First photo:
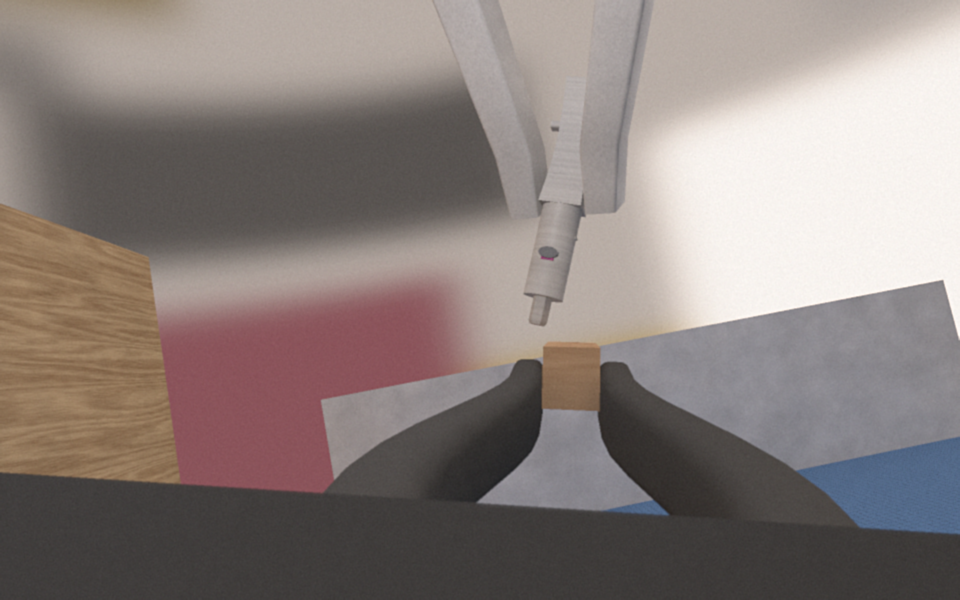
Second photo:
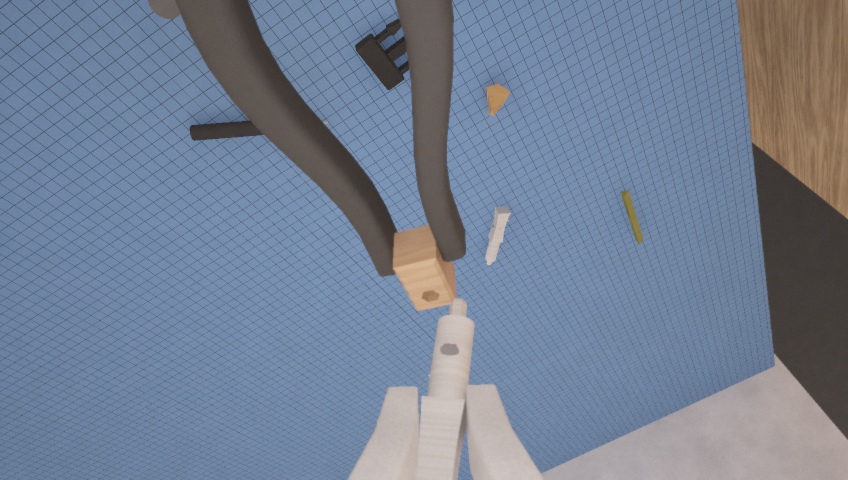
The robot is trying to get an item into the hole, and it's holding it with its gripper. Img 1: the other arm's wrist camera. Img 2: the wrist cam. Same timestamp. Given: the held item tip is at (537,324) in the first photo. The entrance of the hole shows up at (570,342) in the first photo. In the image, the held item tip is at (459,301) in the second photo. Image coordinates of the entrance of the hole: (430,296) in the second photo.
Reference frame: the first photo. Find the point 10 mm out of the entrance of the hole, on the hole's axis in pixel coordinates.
(571,304)

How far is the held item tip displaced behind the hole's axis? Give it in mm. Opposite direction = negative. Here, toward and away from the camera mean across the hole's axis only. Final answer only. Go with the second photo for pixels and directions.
-2.2

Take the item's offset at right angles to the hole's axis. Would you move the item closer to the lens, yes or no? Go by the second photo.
No

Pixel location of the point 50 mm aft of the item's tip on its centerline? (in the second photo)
(436,475)

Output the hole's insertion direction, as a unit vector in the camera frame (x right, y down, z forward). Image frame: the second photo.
[0.00, -0.71, 0.71]

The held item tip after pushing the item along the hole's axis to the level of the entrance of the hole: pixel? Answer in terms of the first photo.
(536,341)

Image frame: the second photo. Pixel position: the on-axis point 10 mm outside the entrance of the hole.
(430,322)

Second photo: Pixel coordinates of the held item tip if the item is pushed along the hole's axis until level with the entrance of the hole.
(458,290)

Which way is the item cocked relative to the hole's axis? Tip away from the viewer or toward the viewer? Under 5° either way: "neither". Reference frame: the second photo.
toward

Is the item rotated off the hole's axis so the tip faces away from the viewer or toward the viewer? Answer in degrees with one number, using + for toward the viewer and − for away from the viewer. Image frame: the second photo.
+7

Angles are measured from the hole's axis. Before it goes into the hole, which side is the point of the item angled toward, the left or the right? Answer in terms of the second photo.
It's angled toward the right.

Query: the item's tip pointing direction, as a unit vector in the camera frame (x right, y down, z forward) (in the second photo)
[0.15, -0.79, 0.60]

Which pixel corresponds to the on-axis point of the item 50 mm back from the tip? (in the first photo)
(576,146)

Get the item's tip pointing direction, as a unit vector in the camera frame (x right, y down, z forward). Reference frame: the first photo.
[-0.22, 0.97, -0.09]

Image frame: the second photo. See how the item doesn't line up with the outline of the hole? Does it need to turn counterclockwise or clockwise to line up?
counterclockwise

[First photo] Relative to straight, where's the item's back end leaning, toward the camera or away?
It's leaning away from the camera.

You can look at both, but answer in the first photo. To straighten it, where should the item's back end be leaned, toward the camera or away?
It should be leaned toward the camera.

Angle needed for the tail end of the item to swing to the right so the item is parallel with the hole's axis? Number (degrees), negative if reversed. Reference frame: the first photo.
-11

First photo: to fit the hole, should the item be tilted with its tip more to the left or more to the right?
right

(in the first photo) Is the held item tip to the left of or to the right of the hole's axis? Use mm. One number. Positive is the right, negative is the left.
-8.9
